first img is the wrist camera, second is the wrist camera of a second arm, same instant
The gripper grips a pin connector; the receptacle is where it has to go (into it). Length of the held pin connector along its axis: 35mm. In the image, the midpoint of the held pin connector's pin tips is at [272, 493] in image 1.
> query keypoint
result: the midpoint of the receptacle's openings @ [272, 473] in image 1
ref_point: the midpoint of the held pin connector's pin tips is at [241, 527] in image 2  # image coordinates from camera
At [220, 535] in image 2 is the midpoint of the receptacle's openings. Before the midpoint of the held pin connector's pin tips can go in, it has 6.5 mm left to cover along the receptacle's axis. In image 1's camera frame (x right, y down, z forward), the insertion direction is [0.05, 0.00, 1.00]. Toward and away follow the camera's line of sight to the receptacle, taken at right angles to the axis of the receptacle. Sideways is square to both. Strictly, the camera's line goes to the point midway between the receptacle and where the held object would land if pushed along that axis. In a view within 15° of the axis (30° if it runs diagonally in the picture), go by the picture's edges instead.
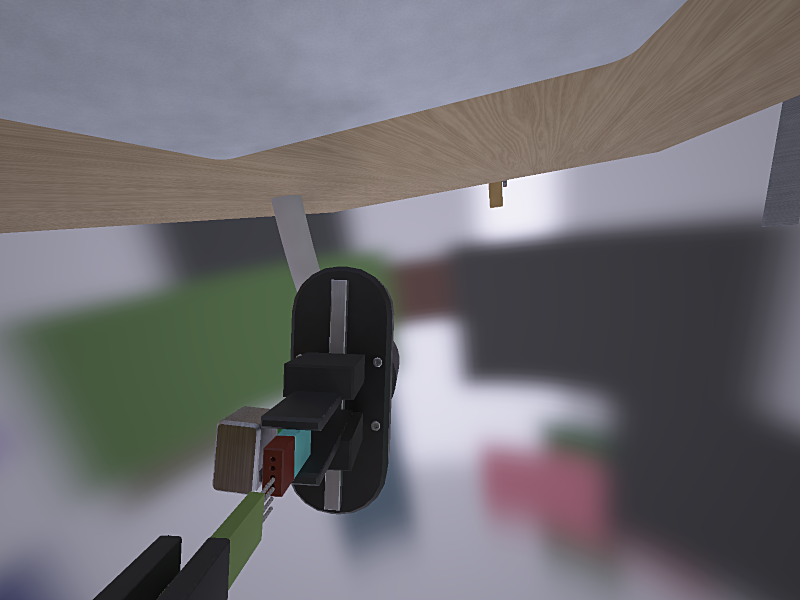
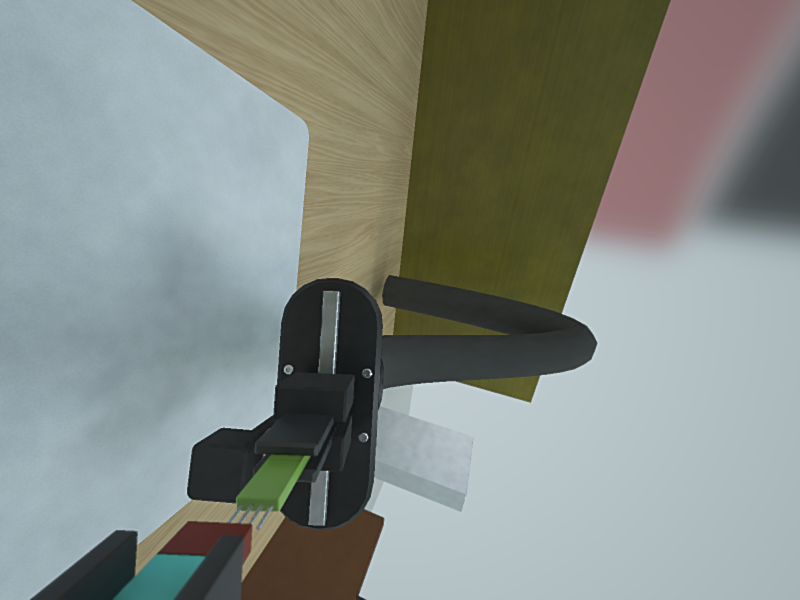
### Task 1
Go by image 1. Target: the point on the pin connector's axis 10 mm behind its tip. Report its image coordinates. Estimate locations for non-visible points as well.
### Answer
[250, 523]
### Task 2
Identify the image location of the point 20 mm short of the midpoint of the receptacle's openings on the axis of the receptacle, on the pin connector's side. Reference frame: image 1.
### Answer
[229, 526]
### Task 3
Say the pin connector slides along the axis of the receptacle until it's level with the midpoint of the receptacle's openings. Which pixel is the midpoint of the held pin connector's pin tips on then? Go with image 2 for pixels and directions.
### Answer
[225, 550]
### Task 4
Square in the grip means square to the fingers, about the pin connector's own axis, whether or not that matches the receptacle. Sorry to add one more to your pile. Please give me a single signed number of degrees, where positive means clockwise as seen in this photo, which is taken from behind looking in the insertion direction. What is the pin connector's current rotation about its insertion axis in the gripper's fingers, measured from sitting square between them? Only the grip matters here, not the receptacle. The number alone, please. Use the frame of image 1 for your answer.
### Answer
3
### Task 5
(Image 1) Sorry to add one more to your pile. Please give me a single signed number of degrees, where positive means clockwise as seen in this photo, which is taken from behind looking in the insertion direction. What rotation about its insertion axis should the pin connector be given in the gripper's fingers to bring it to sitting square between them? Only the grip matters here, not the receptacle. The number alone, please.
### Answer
-3
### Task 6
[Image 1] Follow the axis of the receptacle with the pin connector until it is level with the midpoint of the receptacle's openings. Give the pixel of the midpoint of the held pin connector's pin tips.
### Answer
[283, 478]
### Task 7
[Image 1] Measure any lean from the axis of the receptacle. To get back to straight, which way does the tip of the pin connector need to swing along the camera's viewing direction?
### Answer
Away from the camera
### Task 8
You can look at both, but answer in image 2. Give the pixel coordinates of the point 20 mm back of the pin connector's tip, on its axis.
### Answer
[277, 475]
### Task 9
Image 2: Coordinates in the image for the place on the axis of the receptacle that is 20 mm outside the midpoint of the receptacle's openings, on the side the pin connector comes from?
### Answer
[262, 479]
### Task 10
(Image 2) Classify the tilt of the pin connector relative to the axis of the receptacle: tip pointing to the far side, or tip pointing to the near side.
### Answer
Far side
